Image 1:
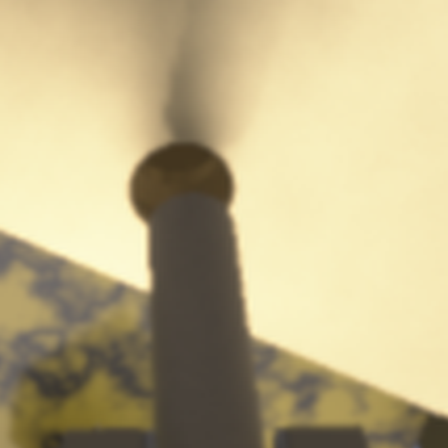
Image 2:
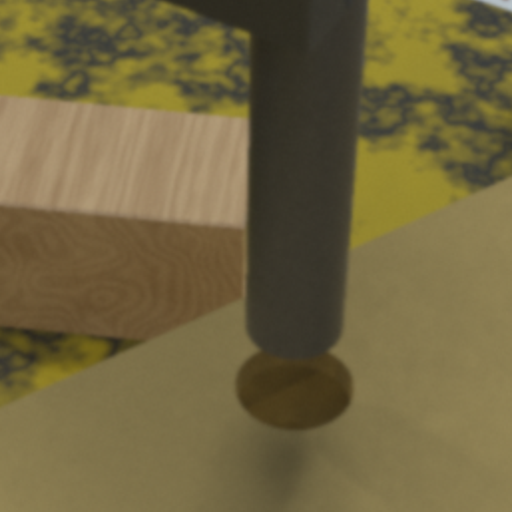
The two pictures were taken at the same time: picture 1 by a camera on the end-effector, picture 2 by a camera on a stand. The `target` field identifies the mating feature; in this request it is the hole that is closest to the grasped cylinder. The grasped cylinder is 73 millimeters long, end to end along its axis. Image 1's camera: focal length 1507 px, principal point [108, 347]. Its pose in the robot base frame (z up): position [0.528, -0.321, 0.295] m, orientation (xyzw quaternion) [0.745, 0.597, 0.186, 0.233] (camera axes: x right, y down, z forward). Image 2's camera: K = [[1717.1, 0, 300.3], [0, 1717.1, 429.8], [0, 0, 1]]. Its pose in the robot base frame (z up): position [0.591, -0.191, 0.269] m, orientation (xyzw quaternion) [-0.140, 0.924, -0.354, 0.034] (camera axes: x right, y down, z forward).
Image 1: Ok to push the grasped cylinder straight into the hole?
Yes. It's lined up and straight, so push it straight in.
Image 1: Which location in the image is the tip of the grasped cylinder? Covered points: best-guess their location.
[191, 233]
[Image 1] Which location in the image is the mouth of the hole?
[181, 190]
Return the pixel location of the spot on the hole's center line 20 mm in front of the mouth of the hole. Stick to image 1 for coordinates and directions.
[187, 266]
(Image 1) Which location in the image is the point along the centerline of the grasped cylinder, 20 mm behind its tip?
[198, 317]
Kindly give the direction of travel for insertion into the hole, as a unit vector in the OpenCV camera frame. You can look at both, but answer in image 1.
[0.00, -0.57, 0.82]
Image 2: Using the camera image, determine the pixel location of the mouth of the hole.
[294, 385]
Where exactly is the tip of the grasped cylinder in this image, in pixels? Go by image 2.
[294, 323]
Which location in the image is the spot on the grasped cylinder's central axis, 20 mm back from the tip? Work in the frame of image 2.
[300, 196]
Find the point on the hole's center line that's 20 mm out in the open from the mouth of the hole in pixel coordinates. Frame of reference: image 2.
[300, 268]
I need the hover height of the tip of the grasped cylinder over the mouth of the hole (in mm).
12
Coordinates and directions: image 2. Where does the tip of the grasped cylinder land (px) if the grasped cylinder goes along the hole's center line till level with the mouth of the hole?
[291, 390]
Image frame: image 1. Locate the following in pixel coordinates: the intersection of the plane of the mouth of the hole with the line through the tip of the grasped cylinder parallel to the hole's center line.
[187, 190]
